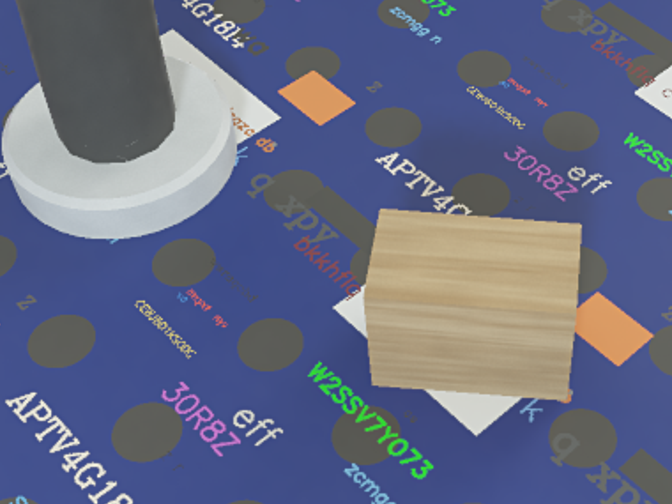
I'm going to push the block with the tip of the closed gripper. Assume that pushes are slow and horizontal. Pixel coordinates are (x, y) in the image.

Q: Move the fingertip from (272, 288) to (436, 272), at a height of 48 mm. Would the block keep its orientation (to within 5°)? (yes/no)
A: yes
